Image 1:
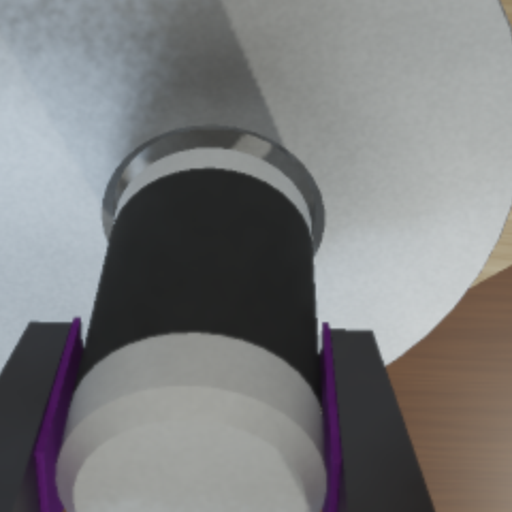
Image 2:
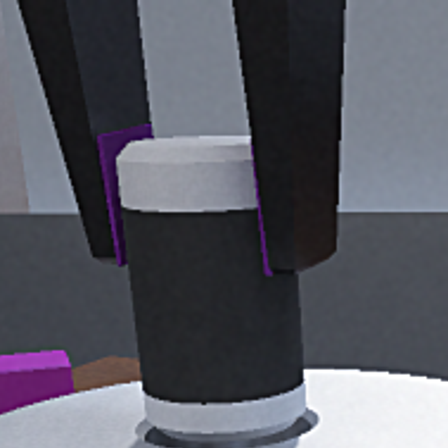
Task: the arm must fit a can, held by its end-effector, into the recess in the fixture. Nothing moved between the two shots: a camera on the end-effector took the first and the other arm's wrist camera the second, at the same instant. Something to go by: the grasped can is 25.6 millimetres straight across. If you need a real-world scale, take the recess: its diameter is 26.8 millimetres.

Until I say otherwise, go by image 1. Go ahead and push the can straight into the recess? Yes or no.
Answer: Yes. It's lined up and straight, so slide it straight in.
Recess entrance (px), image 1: (213,220)
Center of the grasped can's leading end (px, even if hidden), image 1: (213,222)
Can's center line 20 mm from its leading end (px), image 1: (204,328)
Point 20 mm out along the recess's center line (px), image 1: (203,326)
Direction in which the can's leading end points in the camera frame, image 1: [0.01, -0.47, 0.88]
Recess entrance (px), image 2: (228,423)
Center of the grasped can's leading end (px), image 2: (228,422)
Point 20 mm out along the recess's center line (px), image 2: (217,299)
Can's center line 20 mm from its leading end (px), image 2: (216,298)
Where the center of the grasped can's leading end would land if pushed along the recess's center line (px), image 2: (228,423)
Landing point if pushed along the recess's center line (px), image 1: (213,221)
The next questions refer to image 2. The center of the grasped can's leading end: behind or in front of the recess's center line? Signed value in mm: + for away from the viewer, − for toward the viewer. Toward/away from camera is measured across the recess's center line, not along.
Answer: 0.1
